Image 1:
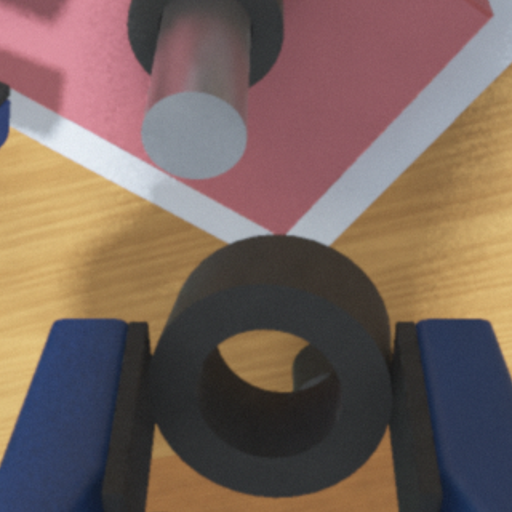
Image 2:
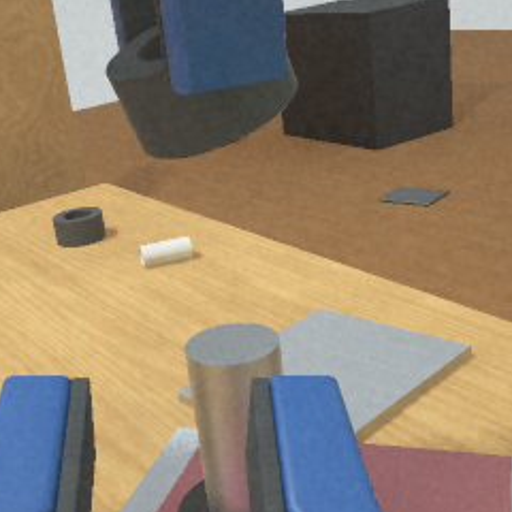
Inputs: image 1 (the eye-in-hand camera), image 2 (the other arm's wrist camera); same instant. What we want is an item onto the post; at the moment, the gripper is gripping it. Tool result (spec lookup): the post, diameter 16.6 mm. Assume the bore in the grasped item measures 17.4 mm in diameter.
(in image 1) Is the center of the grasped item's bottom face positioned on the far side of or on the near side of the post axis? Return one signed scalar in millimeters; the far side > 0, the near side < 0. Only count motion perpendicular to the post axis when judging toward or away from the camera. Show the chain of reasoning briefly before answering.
Image 1: leading end at (280, 334), post at (194, 136)
Image 2: leading end at (218, 114), post at (231, 343)
Let g be the gap along the axis, d the offset away from image 1's camera, and s the offset to the right in image 1
s ≈ 13.8 mm
In image 1 it looks 24.6 mm out along the axis: 0.57 g + 0.82 d - 0.06 s = 24.6
In image 2 it looks 39.6 mm out along the axis: 0.9 g + 0.08 d + 0.42 s = 39.6
Solving: g = 37.1 mm, d = 5.2 mm
Final answer: 5.2
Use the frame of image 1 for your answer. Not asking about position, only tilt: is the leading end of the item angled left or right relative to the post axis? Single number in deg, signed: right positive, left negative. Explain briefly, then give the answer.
Leading end at (280, 334)
10 mm back along its center line: (272, 373)
If it were straight, that would be at (281, 393)
The difference has a component of 9.8 px left
At about 8.09 px/mm, that's 9.8 / 8.09 = 1.2 mm
Its tail end leans asin(1.2 / 10) = 7° that way, so its leading end points right
Final answer: 7
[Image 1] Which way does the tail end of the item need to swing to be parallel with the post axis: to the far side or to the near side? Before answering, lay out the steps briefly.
Leading end at (280, 334)
10 mm back along its center line: (272, 373)
If it were straight, that would be at (281, 393)
The difference has a component of 16.0 px to the near side
At about 5.46 px/mm, that's 16.0 / 5.46 = 2.9 mm
Its tail end leans asin(2.9 / 10) = 17° that way, so its leading end points to the far side
Final answer: Far side
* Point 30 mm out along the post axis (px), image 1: (180, 264)
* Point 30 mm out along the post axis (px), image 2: (209, 176)
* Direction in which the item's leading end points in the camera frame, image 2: [0.40, 0.78, 0.48]
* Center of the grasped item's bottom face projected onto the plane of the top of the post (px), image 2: (242, 308)
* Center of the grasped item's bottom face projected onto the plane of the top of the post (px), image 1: (279, 169)
